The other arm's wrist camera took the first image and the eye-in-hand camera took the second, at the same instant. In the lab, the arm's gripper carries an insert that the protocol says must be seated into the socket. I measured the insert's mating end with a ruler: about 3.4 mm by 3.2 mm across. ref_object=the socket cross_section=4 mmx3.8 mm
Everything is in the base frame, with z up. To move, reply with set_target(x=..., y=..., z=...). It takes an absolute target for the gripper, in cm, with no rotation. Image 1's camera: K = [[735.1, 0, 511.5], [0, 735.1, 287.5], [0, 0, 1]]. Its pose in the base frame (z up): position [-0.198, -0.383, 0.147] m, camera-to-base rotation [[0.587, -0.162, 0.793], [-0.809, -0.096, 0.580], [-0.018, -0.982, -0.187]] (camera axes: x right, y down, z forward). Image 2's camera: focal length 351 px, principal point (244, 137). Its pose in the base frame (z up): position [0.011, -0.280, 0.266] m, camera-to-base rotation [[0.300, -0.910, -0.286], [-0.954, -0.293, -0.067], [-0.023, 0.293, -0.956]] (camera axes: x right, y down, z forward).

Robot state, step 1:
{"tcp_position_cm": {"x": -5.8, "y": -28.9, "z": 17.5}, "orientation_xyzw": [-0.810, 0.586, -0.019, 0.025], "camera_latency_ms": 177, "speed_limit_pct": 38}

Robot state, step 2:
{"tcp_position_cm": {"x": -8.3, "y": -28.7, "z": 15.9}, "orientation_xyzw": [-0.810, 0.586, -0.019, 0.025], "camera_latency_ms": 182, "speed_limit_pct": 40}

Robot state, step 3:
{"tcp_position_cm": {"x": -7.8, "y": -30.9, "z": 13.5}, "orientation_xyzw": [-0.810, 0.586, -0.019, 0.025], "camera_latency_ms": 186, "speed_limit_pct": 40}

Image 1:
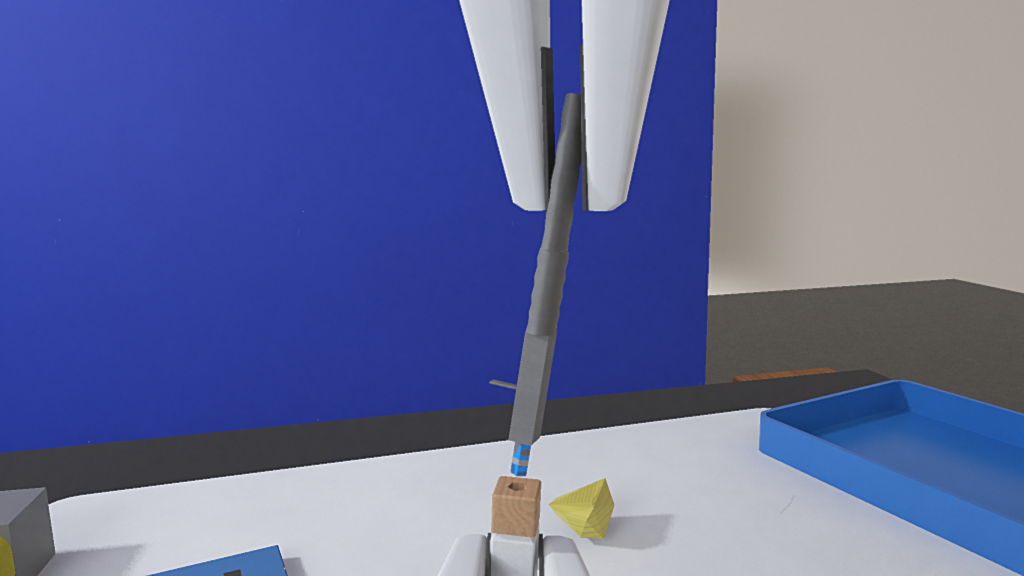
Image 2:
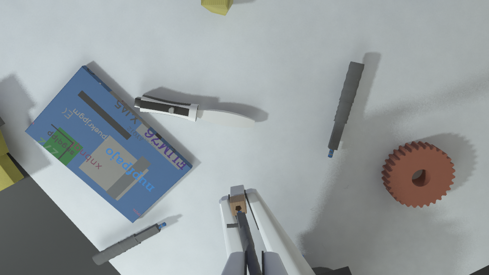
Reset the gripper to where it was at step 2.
set_target(x=-8.3, y=-28.7, z=15.9)
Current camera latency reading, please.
186 ms
